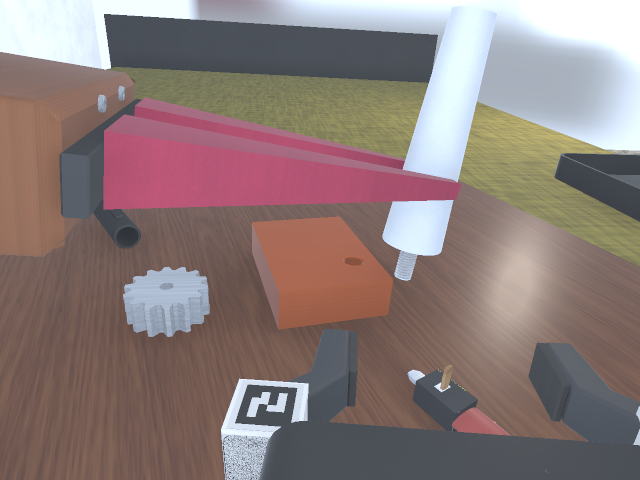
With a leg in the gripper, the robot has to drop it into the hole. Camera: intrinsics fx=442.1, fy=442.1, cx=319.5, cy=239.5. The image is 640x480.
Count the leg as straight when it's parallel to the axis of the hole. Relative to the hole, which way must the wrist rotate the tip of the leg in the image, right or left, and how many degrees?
Right, 6 degrees
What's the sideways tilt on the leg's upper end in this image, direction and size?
Right, 6°
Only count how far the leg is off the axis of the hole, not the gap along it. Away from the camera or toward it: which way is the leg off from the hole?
toward
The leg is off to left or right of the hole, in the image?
Right
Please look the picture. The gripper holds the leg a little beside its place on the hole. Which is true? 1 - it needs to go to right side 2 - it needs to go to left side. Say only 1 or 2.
2
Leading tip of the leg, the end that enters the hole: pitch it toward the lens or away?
Away
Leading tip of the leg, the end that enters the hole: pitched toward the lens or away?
Toward the lens
